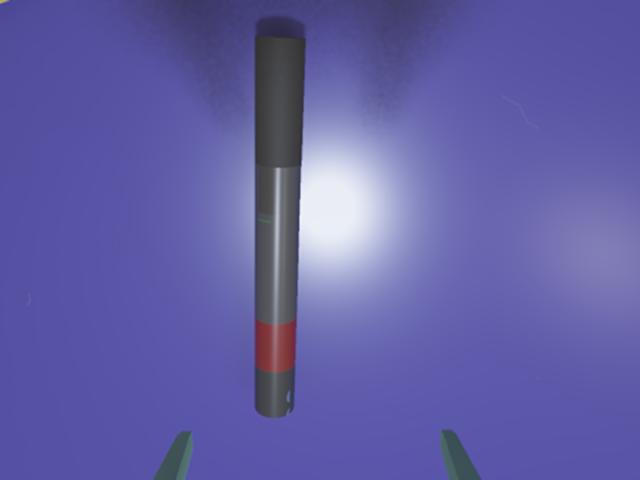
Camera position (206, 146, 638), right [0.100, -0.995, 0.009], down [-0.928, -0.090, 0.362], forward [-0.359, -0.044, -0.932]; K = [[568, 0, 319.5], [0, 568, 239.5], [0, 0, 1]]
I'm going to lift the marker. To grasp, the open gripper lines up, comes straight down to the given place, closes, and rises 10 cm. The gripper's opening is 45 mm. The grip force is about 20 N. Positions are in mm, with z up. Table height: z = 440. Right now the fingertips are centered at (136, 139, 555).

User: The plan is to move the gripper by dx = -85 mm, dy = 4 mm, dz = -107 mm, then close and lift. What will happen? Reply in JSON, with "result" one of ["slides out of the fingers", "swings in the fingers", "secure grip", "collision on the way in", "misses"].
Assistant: {"result": "misses"}

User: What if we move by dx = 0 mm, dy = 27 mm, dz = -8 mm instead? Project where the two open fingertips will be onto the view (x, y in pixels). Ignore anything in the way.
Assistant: (57, 401) and (292, 399)

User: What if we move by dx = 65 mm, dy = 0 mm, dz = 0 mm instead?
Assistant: (201, 64) and (522, 63)

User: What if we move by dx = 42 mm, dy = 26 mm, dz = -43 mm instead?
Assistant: (116, 146) and (318, 145)
